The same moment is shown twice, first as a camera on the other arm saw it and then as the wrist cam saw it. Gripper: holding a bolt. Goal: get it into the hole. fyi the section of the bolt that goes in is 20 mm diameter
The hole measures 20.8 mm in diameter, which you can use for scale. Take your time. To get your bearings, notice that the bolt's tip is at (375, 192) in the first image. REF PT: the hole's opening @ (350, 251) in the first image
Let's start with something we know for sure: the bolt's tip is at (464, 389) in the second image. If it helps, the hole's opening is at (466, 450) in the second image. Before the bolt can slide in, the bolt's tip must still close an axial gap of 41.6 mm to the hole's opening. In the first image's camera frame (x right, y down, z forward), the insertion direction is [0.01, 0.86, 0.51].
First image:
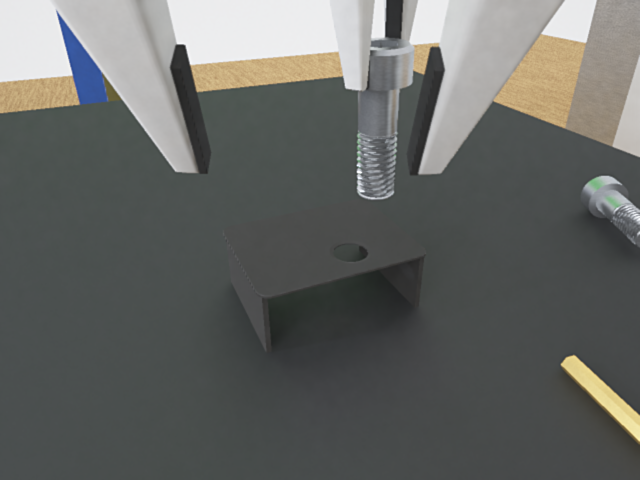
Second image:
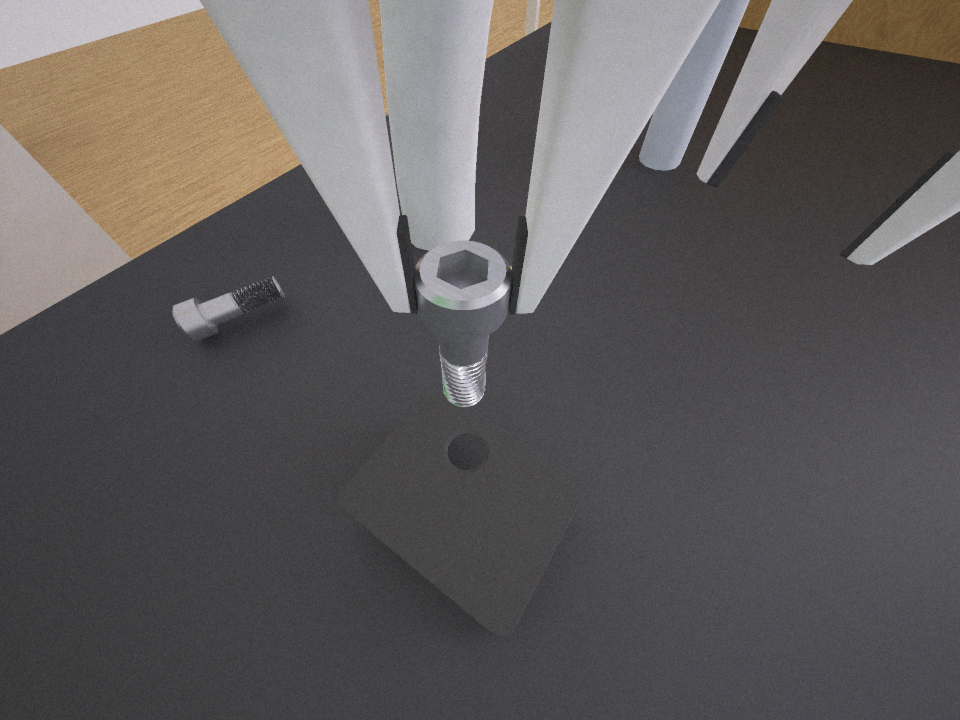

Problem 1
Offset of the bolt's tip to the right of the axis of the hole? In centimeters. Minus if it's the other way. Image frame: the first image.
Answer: 1.26
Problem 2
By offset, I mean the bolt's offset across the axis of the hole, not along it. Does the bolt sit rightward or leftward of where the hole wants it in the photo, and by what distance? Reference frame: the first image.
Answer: Rightward, 12.6 mm
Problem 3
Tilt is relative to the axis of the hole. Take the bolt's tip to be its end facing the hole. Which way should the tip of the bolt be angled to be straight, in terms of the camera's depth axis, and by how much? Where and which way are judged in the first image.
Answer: Toward the camera, 2°
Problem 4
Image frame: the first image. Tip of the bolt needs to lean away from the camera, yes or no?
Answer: No
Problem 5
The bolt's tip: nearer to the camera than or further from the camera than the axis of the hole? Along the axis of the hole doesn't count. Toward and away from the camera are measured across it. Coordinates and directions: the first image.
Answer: Nearer
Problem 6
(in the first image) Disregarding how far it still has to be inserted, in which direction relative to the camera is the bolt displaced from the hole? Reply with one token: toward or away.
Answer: toward
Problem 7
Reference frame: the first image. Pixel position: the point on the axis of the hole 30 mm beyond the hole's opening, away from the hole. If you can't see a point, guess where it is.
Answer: (351, 205)
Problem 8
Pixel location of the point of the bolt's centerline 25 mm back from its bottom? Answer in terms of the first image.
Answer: (376, 148)
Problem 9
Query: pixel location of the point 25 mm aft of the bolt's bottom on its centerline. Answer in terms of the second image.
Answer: (463, 360)
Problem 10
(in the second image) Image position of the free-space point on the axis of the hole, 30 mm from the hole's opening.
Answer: (464, 427)
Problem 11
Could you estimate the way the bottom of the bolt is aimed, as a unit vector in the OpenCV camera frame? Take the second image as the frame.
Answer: [-0.01, 0.56, 0.83]
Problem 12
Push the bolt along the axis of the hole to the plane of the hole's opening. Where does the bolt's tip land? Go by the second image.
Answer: (467, 426)
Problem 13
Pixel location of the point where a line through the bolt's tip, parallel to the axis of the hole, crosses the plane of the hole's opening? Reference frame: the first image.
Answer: (372, 258)
